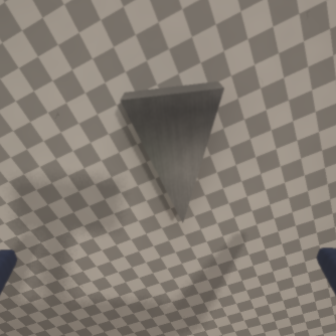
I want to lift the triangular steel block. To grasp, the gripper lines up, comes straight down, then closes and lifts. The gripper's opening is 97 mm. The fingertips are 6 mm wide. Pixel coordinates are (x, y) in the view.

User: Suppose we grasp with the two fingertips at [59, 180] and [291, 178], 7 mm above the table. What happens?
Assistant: It's held firmly, and lifts cleanly.
